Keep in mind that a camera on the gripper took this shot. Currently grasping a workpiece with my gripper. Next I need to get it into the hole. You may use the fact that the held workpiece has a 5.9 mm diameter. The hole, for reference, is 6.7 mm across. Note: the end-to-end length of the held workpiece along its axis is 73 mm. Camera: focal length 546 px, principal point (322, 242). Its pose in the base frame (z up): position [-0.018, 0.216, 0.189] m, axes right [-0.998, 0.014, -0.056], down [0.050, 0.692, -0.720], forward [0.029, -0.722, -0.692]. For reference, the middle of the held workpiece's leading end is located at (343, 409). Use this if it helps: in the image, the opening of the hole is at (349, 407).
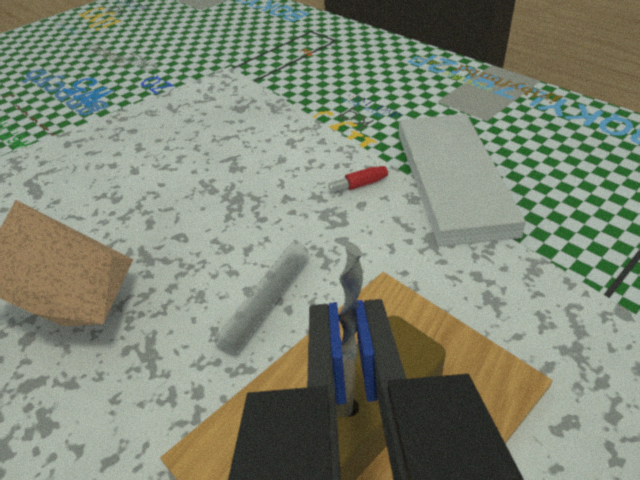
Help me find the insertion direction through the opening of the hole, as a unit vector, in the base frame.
[0.00, 0.00, -1.00]
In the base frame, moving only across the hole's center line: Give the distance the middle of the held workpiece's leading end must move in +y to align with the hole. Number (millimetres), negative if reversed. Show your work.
Move right ≈ 2.1 mm, along [-1.00, 0.00, 0.00]
Move away from the camera ≈ 1.0 mm, along [0.00, -1.00, 0.00]
y: 2.1 × 0.0 + 1.0 × -1.0 = -1.0 mm
So: -1.0
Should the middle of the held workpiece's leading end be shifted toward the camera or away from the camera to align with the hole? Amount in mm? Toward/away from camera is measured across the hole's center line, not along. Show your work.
Leading end at (343, 409), hole at (349, 407)
Gap along the axis ≈ 0.3 mm
Pushed straight in, it lands at (343, 410)
Its miss has a component of 2.7 px toward the camera
Scale that way ≈ 2.8 px/mm
Offset = 2.7 / 2.8 = 1.0 mm
So: Away, 1.0 mm
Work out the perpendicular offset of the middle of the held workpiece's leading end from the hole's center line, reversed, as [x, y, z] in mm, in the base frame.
[-2.1, -1.0, 0.0]
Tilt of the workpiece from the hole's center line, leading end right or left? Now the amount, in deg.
Left, 4°
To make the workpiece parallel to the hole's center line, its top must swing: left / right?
Left
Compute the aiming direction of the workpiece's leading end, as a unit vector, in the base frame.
[0.06, 0.00, -1.00]
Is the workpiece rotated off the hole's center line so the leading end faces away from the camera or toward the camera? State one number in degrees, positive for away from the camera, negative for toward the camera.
0
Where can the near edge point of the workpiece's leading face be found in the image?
(343, 416)
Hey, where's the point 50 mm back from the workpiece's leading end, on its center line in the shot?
(349, 311)
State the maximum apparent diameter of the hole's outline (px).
21 px
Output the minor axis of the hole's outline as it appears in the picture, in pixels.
19 px
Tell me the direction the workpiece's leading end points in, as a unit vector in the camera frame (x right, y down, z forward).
[-0.01, 0.72, 0.69]
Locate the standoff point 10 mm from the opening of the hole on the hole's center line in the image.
(348, 391)
